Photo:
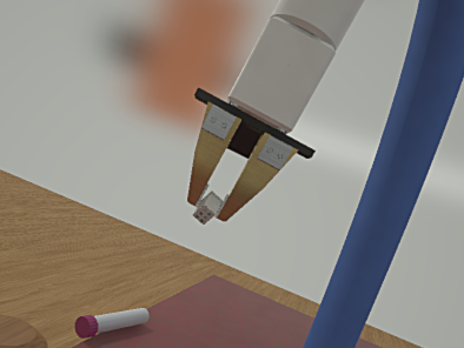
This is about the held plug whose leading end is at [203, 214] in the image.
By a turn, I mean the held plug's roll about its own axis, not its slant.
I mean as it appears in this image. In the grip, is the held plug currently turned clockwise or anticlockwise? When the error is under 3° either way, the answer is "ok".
clockwise

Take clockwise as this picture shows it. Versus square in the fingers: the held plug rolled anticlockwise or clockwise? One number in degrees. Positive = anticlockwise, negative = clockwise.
-15.9

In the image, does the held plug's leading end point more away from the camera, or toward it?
toward
